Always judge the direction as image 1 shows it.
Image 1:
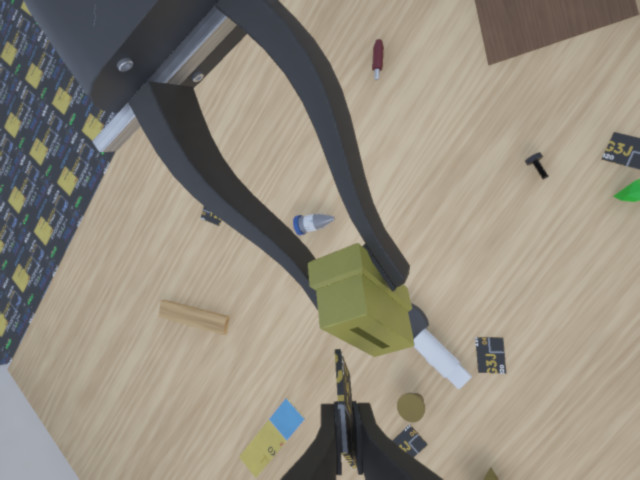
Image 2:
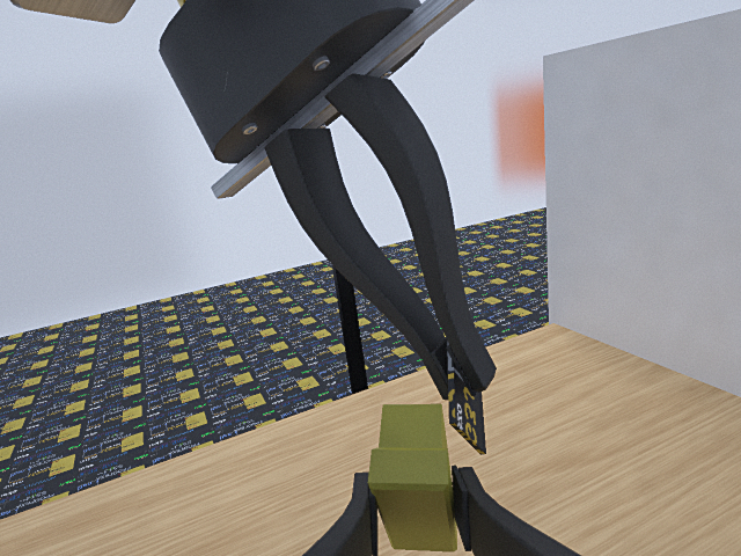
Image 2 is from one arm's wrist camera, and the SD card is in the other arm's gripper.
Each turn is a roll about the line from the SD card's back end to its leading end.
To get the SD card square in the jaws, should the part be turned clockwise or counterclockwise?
Clockwise
